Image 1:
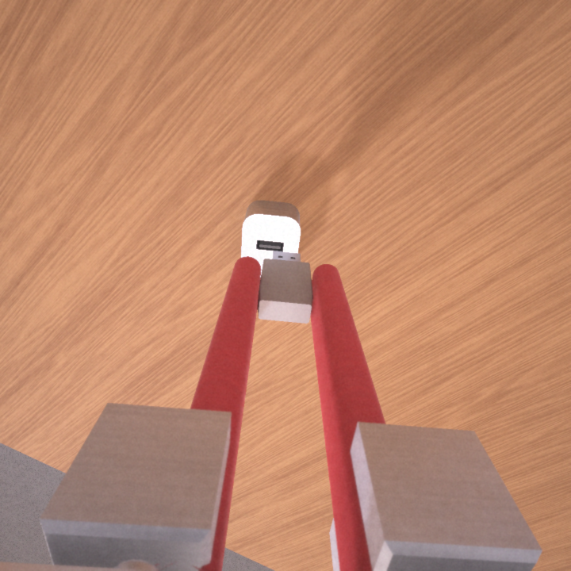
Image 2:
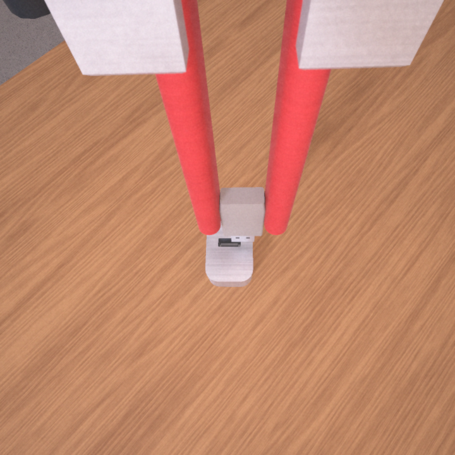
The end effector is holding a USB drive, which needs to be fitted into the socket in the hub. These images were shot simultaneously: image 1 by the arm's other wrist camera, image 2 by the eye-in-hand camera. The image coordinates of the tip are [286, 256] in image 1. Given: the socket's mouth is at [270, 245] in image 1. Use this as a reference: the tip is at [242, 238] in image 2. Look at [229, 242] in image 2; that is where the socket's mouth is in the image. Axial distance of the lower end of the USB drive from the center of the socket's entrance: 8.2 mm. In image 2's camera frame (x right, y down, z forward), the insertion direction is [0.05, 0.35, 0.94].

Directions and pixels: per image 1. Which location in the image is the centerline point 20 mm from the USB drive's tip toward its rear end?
[285, 278]
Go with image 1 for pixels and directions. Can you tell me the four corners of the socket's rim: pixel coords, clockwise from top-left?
[256, 239], [284, 242], [283, 252], [256, 249]
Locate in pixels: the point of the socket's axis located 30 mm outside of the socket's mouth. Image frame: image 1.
[266, 281]
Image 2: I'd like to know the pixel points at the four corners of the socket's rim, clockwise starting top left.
[218, 238], [240, 238], [240, 246], [218, 246]
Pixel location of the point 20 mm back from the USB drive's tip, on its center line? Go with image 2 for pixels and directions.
[242, 221]
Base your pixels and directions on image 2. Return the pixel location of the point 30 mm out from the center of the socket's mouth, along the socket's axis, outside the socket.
[226, 222]
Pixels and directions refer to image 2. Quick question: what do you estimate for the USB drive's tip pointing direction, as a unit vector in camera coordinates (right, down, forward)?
[0.05, 0.41, 0.91]
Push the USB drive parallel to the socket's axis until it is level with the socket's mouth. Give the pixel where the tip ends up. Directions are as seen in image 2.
[242, 242]
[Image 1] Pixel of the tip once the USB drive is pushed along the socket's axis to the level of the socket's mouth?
[286, 247]
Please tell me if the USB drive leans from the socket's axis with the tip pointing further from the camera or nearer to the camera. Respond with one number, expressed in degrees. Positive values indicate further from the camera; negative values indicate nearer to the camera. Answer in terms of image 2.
-4
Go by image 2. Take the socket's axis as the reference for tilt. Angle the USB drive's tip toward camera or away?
away
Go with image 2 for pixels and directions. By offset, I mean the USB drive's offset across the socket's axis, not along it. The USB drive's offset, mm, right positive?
7.5 mm
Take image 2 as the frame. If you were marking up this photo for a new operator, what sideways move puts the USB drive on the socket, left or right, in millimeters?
Left, 7.5 mm
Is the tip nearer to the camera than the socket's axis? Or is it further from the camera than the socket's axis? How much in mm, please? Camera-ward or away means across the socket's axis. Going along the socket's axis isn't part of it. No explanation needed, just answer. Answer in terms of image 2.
0.6 mm nearer
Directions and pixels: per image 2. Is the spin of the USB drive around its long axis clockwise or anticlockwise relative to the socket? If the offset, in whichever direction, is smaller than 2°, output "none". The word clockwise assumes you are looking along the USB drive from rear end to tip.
none
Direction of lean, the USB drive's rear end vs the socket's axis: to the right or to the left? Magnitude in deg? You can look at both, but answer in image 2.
0°
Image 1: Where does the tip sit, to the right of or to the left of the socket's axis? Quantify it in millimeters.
7.5 mm right
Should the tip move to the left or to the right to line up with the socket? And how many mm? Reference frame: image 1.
7.5 mm left
